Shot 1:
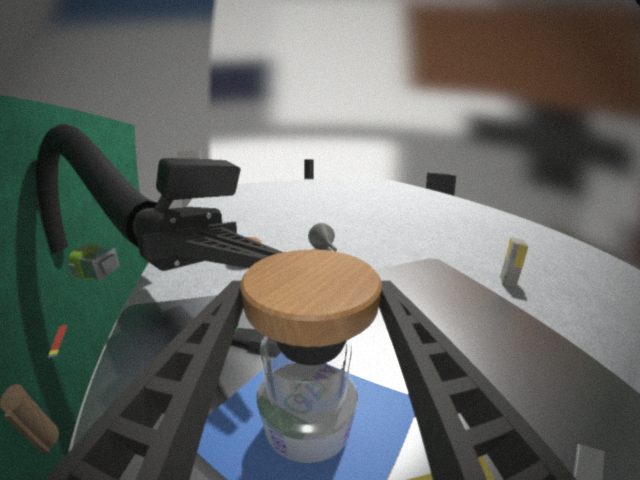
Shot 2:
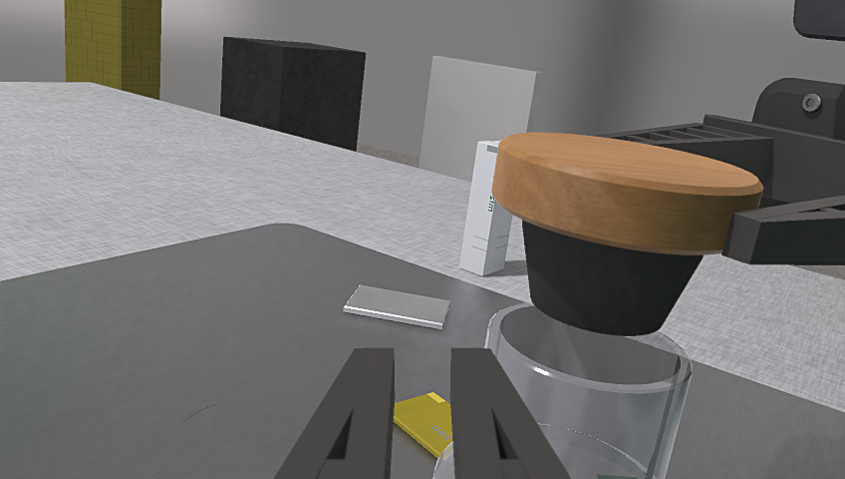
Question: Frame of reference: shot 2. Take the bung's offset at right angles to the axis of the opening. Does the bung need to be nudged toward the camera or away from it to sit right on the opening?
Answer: Toward it
